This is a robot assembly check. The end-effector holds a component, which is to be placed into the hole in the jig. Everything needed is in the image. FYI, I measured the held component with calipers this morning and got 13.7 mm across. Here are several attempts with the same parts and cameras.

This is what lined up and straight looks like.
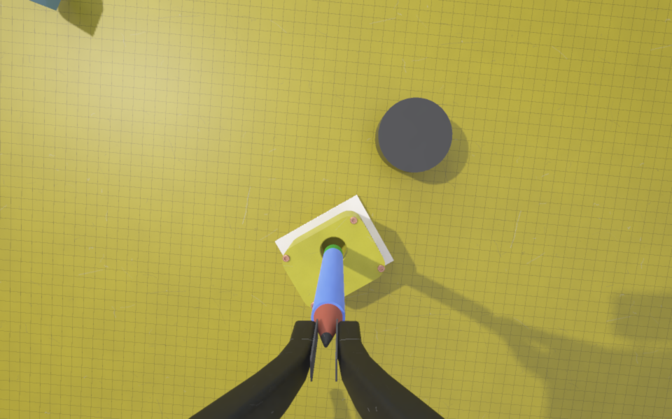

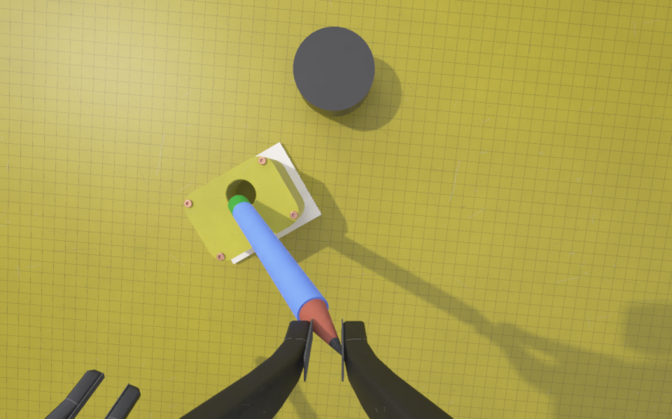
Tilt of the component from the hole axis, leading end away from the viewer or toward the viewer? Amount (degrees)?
Away, 24°

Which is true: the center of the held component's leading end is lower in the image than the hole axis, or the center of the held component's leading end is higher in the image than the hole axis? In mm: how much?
Lower, 5.9 mm

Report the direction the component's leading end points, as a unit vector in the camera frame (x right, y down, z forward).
[-0.46, -0.36, 0.81]

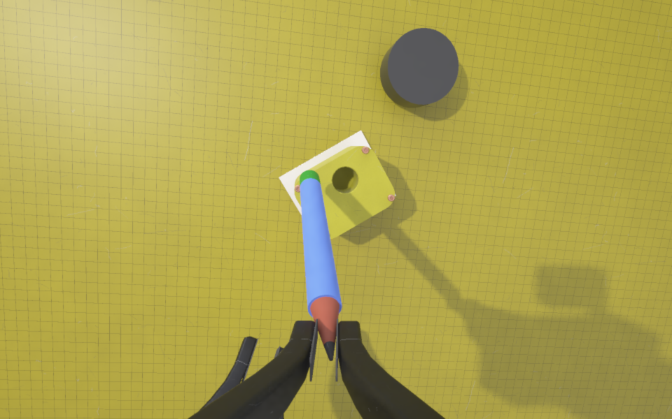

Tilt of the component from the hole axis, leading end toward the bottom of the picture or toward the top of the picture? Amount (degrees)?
Up, 20°

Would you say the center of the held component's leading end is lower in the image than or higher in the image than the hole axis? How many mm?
Higher, 4.1 mm

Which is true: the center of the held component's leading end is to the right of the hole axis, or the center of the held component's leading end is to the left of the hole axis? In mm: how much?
Left, 28.6 mm

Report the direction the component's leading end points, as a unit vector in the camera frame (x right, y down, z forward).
[-0.12, -0.49, 0.86]

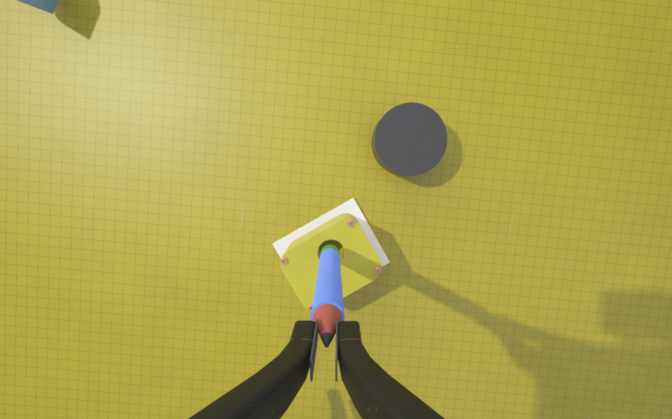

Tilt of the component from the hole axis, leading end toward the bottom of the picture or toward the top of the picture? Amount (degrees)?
0°

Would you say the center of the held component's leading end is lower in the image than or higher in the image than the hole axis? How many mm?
Higher, 2.8 mm

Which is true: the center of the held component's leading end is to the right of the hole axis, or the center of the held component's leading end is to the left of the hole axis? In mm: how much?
Left, 0.7 mm

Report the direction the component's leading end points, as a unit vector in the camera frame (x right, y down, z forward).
[-0.02, -0.09, 1.00]

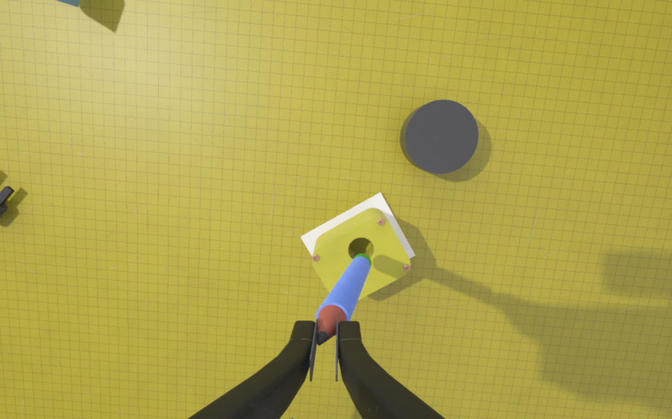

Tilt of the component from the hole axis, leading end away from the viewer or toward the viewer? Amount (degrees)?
Away, 9°

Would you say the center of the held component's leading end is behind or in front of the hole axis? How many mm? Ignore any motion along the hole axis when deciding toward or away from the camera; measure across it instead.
Behind, 1.7 mm

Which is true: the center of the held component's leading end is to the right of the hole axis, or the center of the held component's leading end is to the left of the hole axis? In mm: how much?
Left, 1.0 mm

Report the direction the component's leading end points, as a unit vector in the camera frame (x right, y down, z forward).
[0.16, -0.05, 0.99]

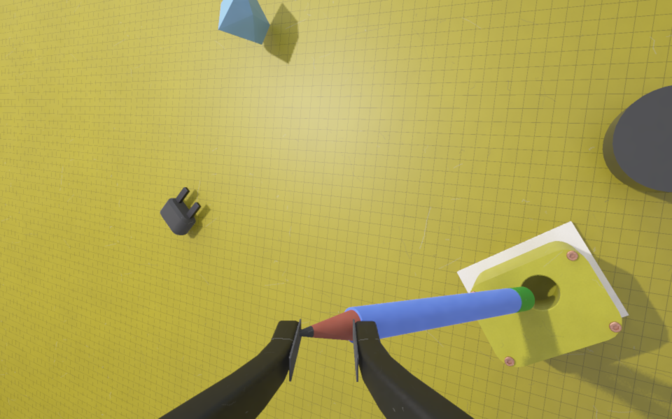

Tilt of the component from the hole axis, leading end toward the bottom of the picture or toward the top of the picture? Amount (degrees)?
Down, 4°

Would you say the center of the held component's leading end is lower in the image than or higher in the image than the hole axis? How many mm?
Lower, 3.1 mm

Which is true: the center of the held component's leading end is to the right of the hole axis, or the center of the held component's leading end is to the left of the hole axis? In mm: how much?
Left, 8.5 mm

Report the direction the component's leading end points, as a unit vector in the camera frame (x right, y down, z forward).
[0.82, 0.05, 0.57]

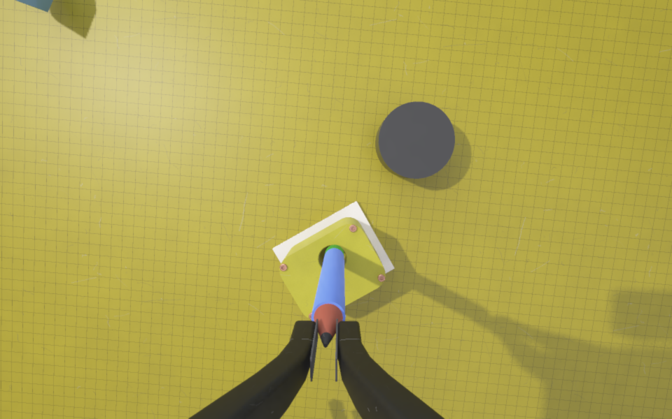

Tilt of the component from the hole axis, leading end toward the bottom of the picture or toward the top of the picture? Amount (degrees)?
0°

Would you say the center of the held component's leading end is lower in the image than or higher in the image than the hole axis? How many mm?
Higher, 4.8 mm

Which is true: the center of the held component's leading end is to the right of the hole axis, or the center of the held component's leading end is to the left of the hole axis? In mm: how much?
Right, 1.7 mm

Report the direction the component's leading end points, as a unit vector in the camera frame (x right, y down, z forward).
[0.01, -0.09, 1.00]
